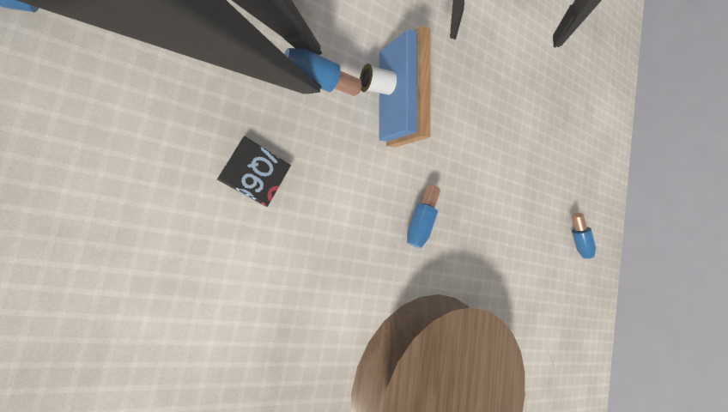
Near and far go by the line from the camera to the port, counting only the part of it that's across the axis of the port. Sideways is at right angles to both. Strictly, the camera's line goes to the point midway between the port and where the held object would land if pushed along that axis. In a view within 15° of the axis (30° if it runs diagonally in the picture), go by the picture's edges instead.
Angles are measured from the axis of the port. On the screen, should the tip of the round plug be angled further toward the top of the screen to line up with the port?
Yes
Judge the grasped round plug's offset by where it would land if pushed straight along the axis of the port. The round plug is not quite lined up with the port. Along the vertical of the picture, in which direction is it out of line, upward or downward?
Downward
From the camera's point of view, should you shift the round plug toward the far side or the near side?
The far side
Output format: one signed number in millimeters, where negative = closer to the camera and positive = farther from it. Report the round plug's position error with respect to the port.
-8.9
